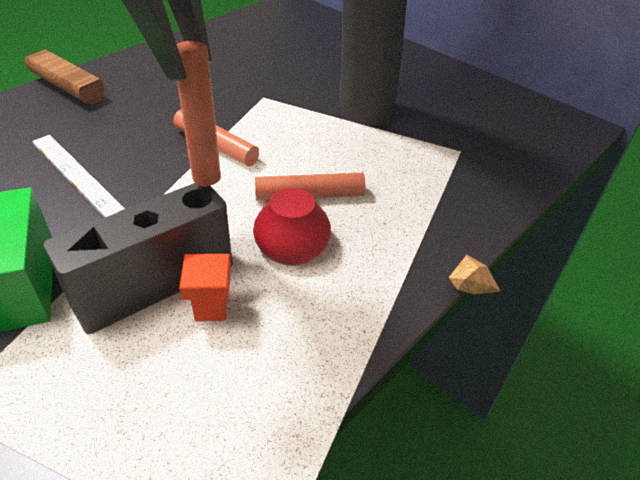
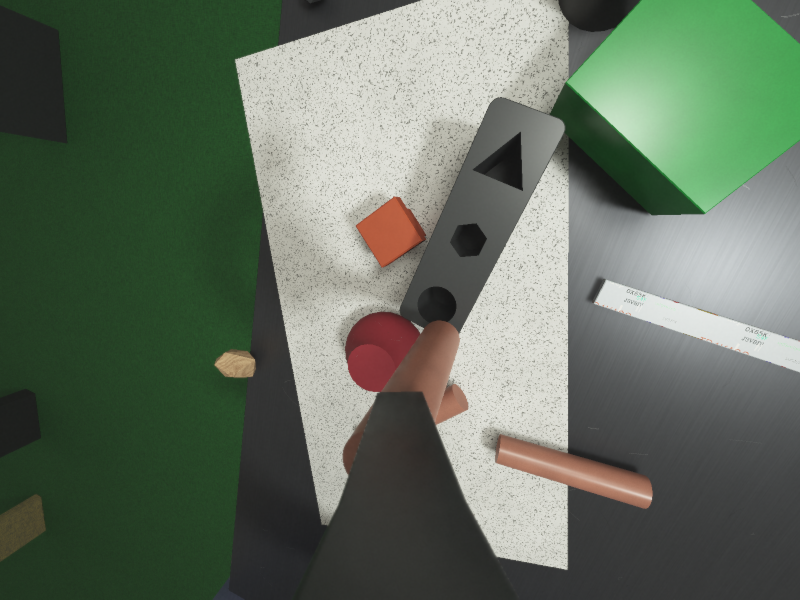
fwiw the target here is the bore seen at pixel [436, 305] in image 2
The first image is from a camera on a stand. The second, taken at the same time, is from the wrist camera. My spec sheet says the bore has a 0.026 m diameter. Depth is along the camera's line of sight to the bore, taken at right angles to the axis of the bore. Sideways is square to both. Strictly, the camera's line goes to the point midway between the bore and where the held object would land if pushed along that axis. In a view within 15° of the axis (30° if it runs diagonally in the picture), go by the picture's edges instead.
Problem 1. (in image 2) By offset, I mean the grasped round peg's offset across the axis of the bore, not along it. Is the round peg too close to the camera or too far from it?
Too far

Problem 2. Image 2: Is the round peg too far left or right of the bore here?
right

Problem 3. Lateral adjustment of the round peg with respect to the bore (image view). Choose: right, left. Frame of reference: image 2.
Left

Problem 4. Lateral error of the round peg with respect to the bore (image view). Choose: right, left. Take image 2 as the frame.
Right
